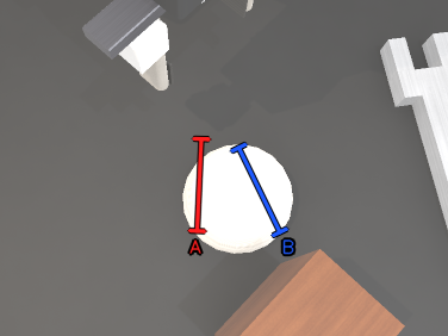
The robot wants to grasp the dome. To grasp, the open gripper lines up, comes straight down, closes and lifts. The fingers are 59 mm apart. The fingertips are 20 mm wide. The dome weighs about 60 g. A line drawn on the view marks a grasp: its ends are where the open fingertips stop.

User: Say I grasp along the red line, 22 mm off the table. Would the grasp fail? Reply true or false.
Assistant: true
